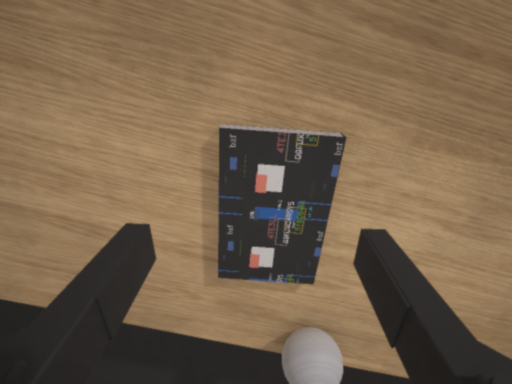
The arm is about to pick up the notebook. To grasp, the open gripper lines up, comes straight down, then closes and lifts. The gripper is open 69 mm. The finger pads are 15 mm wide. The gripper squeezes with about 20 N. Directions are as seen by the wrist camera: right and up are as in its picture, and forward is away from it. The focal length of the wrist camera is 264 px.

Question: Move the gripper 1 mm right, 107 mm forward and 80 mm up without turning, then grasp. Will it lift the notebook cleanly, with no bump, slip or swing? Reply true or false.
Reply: false

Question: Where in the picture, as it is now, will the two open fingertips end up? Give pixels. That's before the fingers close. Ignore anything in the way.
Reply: [210, 107] and [302, 109]

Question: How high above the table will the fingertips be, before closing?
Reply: 6 mm

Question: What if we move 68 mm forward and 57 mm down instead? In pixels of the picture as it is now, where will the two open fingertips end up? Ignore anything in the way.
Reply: [197, 316] and [313, 319]

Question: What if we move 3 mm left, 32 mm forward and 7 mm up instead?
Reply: [174, 212] and [323, 216]
